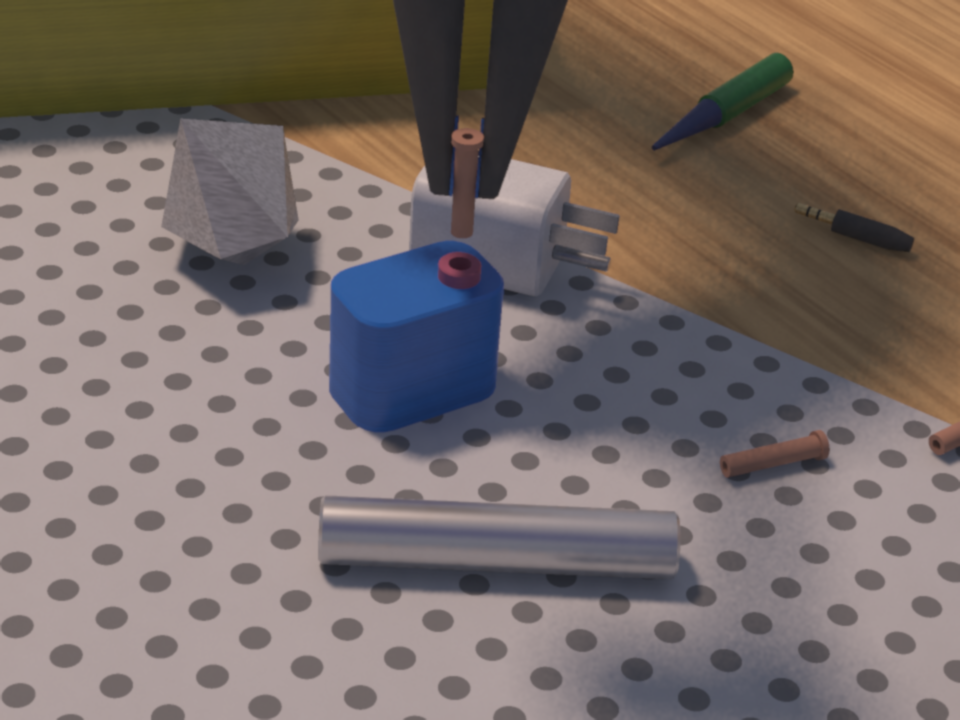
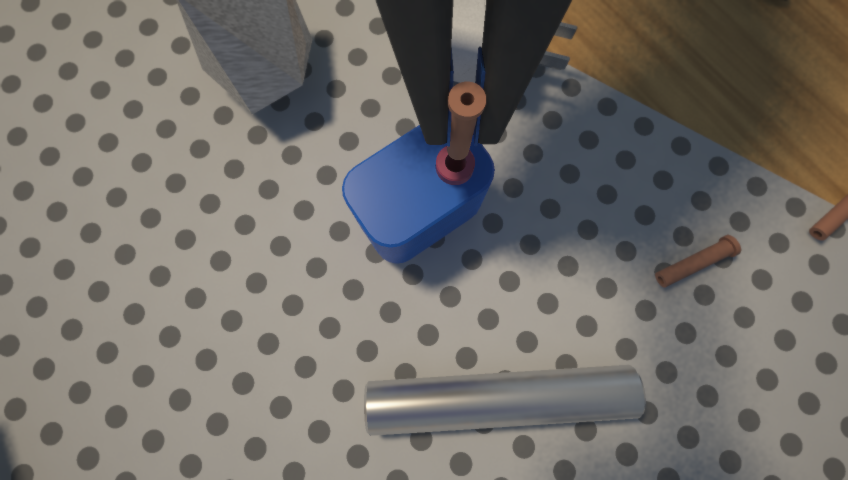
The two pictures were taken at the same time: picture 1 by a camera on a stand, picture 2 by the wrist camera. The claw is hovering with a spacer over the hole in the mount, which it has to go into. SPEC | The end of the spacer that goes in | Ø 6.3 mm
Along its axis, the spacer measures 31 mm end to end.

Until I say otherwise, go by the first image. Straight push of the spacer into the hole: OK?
Yes. It's lined up and straight, so slide it straight in.

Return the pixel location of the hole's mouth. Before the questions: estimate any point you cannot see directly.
[460, 263]

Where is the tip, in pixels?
[461, 232]

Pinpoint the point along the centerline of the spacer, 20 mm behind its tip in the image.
[465, 171]

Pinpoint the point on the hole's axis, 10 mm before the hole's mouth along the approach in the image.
[461, 234]

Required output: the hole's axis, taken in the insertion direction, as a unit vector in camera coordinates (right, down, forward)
[-0.06, 0.79, 0.61]

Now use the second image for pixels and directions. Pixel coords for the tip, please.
[457, 149]

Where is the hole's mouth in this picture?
[455, 162]

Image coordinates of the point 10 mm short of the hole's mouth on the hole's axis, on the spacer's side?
[457, 150]

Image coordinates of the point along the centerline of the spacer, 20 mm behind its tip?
[463, 119]

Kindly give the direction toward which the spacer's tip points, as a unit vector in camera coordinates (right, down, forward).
[0.00, 0.18, 0.98]

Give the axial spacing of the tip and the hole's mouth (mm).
10.6

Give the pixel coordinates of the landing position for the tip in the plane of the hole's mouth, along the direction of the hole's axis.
[455, 162]

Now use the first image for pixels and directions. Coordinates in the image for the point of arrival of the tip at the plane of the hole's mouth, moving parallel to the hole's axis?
[459, 263]
